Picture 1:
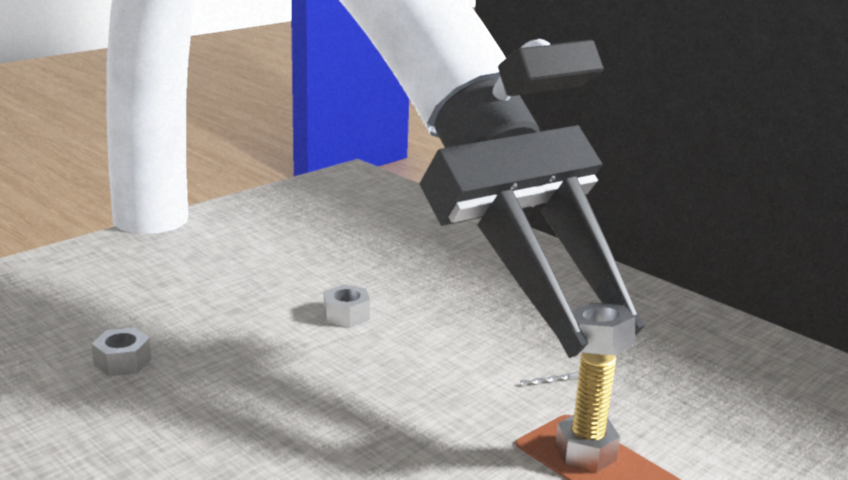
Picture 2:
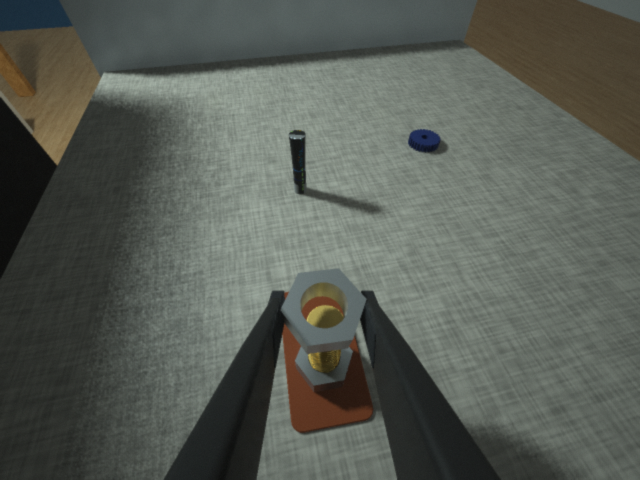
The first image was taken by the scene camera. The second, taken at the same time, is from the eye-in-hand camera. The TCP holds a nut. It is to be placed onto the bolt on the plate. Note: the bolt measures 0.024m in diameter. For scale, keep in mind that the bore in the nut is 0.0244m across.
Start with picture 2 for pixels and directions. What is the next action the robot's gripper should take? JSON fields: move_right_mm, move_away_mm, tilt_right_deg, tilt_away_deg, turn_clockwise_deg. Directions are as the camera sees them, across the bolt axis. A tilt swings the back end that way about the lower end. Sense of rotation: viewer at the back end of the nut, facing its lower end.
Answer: {"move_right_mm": 2.2, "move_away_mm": 0.9, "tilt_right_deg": -2, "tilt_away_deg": 8, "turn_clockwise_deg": 0}
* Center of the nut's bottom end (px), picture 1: [601, 342]
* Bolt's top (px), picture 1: [598, 355]
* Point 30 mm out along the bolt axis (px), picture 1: [603, 316]
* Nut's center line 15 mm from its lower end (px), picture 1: [601, 321]
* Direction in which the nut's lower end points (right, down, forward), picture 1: [0.07, 0.95, 0.31]
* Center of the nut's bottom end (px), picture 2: [322, 316]
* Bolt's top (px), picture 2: [325, 322]
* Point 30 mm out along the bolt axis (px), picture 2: [327, 297]
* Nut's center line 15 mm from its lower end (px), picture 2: [323, 307]
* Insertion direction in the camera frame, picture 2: [0.00, 0.62, 0.79]
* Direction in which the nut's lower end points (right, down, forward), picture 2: [-0.03, 0.50, 0.87]
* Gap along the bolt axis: 9.6 mm
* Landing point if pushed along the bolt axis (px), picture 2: [322, 323]
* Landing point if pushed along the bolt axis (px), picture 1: [600, 354]
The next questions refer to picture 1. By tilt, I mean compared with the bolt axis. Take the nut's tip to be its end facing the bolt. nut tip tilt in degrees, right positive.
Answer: 7
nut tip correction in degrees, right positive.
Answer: -7
